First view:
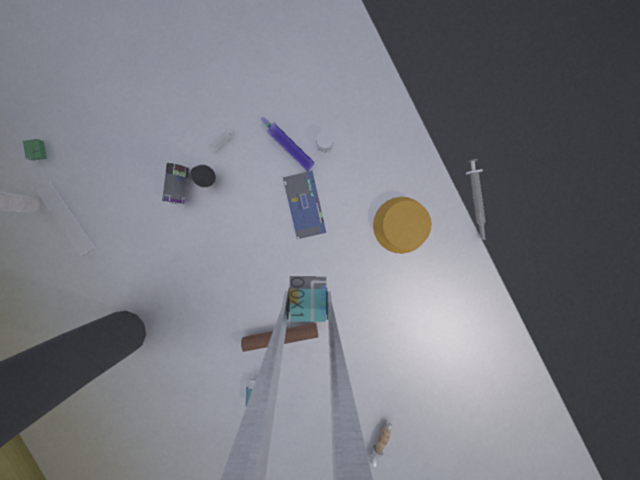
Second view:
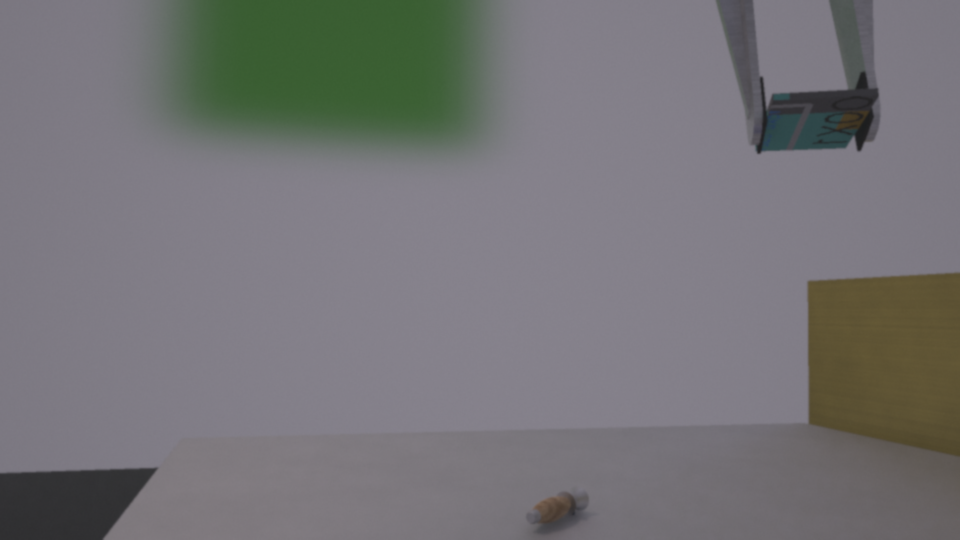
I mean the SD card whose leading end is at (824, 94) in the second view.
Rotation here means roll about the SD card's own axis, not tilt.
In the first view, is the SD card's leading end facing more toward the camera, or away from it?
Toward
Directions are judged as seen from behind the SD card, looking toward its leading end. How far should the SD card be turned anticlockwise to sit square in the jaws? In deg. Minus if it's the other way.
0.4
